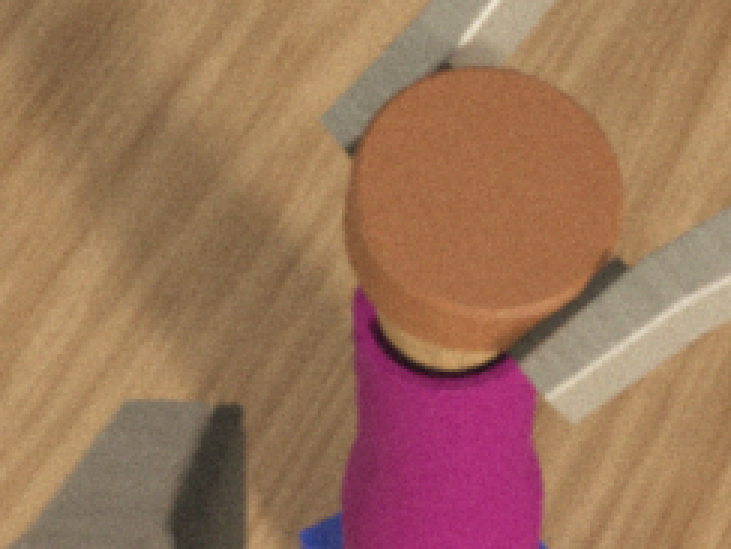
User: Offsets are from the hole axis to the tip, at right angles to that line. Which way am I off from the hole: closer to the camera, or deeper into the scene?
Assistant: Closer to the camera.

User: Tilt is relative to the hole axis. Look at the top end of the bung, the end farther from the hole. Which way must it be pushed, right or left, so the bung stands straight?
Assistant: Left

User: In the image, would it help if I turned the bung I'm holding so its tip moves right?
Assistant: Yes

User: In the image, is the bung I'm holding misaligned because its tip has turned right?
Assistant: No

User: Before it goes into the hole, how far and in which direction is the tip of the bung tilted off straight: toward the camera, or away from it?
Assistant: 11° away from the camera

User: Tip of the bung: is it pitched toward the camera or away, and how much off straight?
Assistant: Away, 11°

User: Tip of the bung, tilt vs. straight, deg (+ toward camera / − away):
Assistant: -11°
